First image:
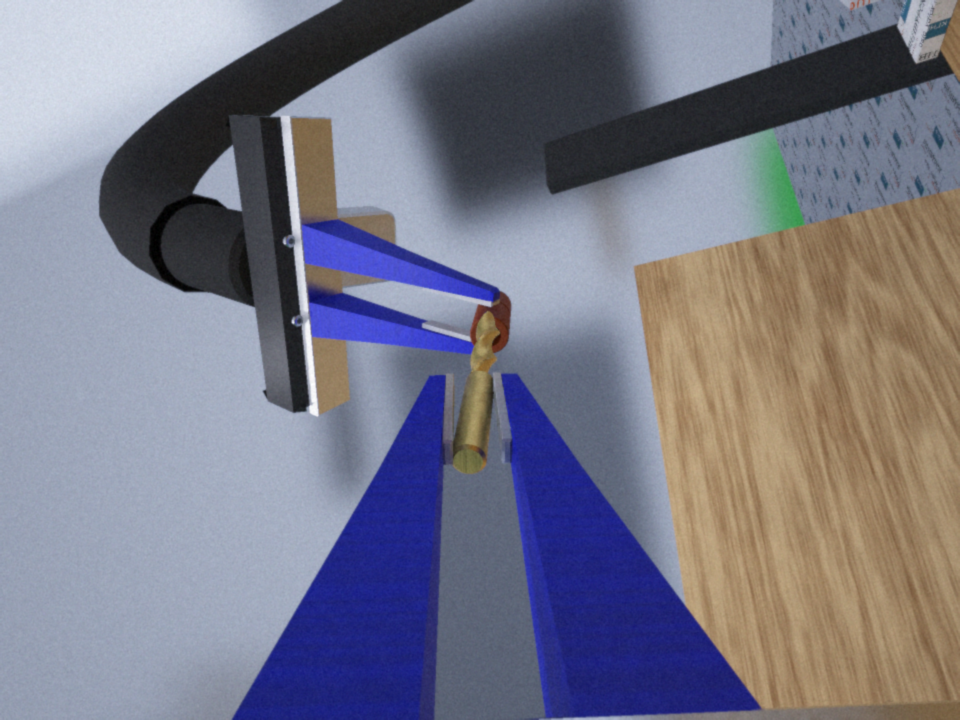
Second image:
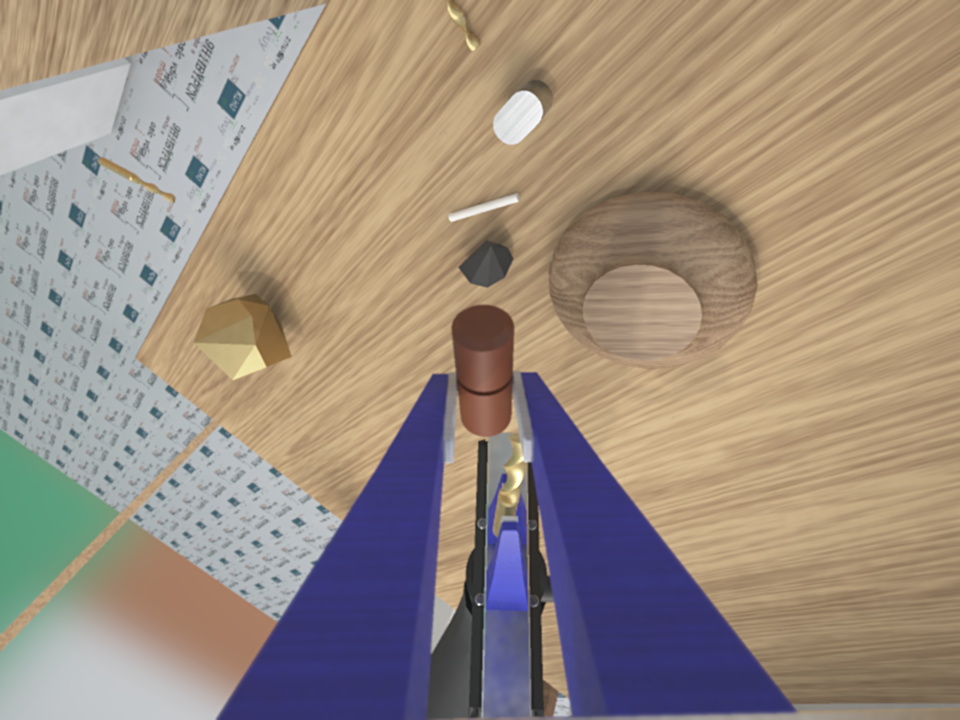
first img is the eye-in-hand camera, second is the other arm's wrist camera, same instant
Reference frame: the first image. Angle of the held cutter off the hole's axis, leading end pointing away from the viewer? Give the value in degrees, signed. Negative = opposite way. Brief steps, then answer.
If it were straight, the held cutter would be seen about 19° from end-on
It's seen about 23° from end-on
Its rear end leans 23 - 19 = 4° away from the viewer, so its leading end points toward the viewer
So: -4
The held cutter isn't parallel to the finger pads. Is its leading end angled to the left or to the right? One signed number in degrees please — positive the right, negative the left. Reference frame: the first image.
6
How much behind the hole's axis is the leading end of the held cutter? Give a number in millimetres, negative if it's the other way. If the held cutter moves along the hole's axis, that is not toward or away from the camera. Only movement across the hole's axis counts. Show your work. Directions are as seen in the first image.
The first image: leading end at [489, 321], hole at [489, 335]
The second image: leading end at [520, 438], hole at [486, 415]
Let g be the gap along the axis, d the offset away from the first image's camera, and s the offset to the right in the first image
s ≈ -0.7 mm
In the first image it looks -4.1 mm out along the axis: 0.34 g + 0.94 d + 0.01 s = -4.1
In the second image it looks 6.6 mm out along the axis: 0.54 g + 0.1 d - 0.84 s = 6.6
Solving: g = 12.8 mm, d = -9.0 mm
So: -9.0
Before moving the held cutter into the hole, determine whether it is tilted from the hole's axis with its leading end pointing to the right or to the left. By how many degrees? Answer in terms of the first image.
Left, 1°
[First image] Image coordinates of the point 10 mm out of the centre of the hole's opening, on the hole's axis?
[487, 346]
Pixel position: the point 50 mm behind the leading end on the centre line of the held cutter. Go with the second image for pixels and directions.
[505, 511]
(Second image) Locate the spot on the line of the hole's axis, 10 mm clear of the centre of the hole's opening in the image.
[486, 435]
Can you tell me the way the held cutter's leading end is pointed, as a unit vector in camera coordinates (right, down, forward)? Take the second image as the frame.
[0.04, -0.61, -0.79]
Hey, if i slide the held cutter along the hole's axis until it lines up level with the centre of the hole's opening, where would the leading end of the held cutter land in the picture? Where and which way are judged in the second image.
[522, 412]
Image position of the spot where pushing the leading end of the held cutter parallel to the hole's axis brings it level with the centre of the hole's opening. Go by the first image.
[492, 309]
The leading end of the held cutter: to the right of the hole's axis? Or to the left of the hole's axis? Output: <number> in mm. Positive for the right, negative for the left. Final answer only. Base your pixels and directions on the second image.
9.1
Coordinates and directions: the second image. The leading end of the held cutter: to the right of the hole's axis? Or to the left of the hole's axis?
Right
